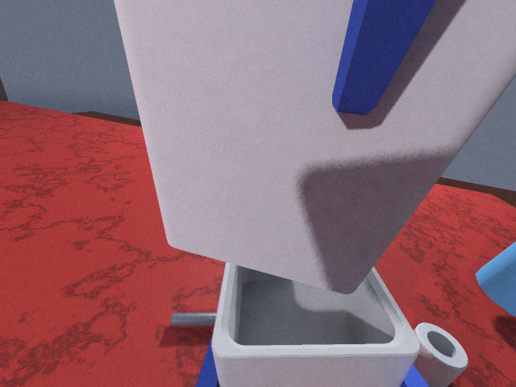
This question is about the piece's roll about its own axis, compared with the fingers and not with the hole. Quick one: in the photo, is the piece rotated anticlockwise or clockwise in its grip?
It's rotated clockwise in its grip.
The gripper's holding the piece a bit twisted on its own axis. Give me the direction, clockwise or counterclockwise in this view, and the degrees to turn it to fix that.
Counterclockwise, 13°
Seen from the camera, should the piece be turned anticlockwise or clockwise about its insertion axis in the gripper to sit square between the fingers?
Anticlockwise
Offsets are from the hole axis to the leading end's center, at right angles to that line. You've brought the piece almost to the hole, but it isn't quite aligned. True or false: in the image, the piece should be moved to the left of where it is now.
False
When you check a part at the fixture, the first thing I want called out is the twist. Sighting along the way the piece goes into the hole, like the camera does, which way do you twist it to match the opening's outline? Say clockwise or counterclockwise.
counterclockwise
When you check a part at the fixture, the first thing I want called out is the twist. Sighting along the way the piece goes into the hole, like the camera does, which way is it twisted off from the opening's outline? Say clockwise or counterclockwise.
clockwise
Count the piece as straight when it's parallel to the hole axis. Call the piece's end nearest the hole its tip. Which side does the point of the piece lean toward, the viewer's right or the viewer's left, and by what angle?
The viewer's left, 9°
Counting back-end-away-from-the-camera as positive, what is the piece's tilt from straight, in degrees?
-10 degrees
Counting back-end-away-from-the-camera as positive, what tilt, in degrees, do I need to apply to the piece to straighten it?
10 degrees
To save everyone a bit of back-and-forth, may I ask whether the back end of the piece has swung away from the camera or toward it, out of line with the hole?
Toward
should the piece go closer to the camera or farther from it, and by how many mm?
farther from the camera, 3.9 mm
